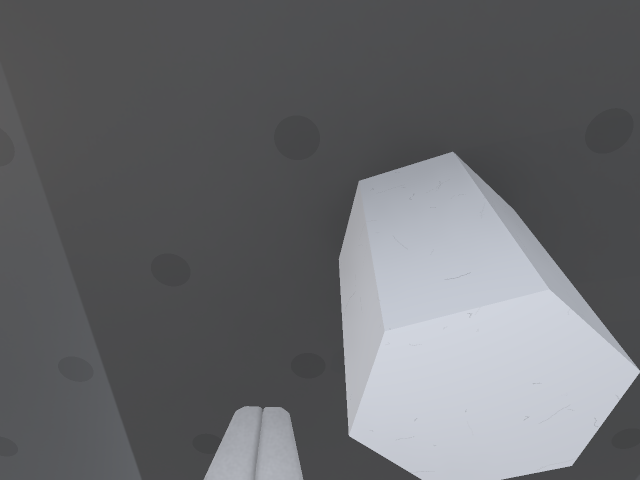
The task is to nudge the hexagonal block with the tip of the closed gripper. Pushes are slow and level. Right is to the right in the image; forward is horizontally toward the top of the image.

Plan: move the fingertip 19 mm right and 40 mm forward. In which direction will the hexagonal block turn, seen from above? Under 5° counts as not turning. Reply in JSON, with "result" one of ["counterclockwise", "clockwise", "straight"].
{"result": "clockwise"}

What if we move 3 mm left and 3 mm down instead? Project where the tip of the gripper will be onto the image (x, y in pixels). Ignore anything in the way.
(249, 404)

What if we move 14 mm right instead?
(326, 414)
